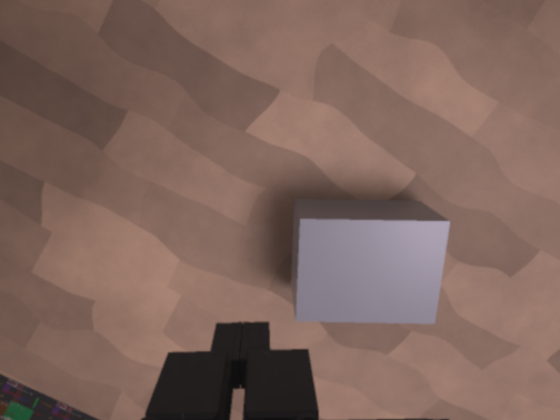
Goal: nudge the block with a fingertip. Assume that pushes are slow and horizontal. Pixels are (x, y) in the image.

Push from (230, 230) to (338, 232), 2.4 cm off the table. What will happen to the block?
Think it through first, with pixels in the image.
In the image, it goes mostly right.
The center of mass is at (361, 258).
The push's line passes above the center of mass.
Pushing right, above the center of mass, turns it clockwise.
Answer: It slides, and turns clockwise by about 15° (seen from above).
